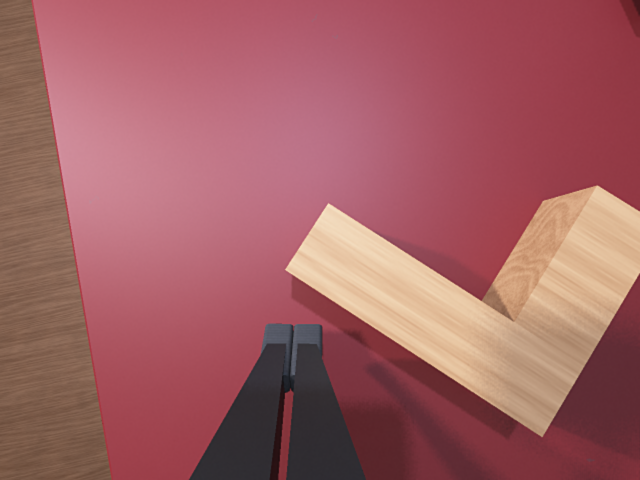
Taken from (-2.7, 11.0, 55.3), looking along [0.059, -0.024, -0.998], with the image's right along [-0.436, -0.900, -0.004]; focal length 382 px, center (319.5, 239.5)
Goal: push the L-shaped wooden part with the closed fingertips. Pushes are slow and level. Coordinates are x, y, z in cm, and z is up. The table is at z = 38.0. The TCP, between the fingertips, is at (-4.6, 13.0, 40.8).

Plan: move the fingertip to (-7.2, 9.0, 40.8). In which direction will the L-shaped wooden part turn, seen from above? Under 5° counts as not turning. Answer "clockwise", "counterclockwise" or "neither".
neither

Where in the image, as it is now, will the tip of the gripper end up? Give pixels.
(422, 347)

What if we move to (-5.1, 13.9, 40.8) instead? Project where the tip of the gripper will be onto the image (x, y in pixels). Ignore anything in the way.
(279, 354)

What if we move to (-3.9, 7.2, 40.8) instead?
(424, 248)

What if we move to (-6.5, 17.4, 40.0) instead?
(217, 423)

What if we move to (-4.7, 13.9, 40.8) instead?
(275, 345)

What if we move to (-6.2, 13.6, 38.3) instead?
(303, 362)

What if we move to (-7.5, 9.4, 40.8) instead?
(416, 360)

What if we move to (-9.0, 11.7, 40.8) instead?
(379, 426)
